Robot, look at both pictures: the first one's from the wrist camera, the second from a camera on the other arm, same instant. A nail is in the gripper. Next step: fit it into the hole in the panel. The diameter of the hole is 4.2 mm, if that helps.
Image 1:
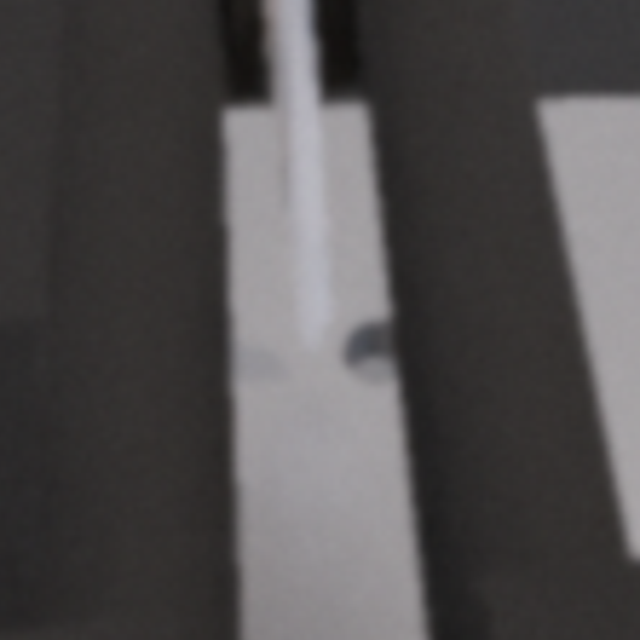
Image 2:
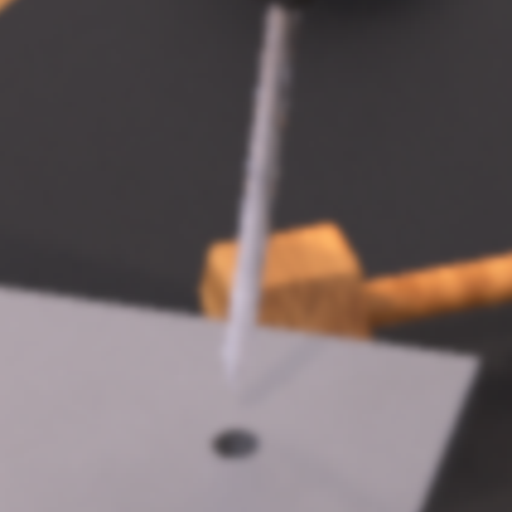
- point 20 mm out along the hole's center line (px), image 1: [389, 170]
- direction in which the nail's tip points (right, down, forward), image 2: [-0.15, 0.79, 0.59]
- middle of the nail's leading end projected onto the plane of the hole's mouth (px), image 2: [234, 416]
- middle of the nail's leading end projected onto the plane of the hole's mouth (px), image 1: [312, 374]
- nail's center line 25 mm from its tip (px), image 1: [292, 64]
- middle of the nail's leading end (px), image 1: [313, 349]
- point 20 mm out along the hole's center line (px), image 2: [229, 243]
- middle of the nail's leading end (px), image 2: [233, 388]
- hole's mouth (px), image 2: [235, 444]
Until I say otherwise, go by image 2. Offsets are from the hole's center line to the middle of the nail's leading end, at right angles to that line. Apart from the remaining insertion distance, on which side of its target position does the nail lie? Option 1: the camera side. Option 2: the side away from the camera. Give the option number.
2
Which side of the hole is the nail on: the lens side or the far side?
the far side
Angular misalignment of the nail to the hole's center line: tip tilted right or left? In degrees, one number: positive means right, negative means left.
-8
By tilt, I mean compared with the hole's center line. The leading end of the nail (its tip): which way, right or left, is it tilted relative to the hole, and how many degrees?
Left, 8°
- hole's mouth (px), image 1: [378, 352]
